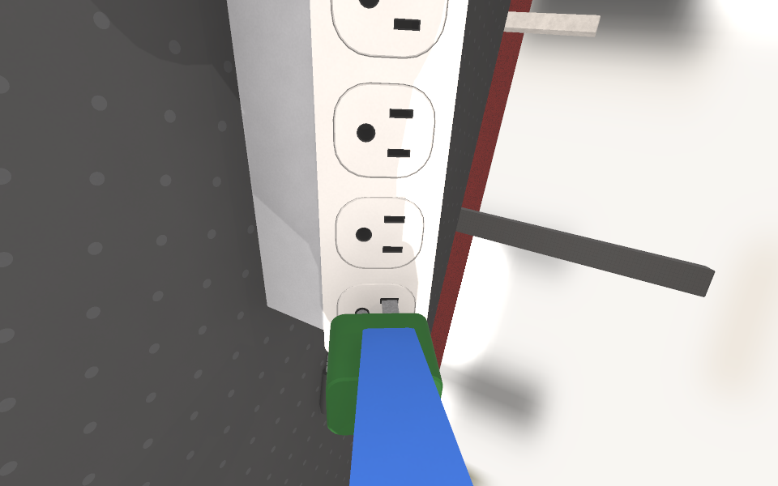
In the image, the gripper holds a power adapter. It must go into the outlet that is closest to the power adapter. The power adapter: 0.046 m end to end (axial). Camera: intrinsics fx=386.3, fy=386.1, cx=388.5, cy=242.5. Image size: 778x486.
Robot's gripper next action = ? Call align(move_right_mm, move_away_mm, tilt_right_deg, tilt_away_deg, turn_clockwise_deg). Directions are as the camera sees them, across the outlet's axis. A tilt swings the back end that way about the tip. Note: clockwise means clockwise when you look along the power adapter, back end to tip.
align(0.0, 0.0, 0, 0, 0)
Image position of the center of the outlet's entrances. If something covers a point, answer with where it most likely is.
[376, 313]
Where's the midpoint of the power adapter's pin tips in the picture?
[376, 313]
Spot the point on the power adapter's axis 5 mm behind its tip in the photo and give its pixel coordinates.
[377, 321]
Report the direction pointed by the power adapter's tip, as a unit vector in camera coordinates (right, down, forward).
[-0.08, -0.50, 0.86]
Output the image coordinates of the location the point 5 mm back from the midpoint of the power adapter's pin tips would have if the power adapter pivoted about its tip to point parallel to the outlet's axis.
[377, 321]
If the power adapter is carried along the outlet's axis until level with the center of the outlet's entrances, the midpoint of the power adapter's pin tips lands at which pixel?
[376, 313]
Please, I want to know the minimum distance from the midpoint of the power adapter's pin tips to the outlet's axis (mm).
0 mm
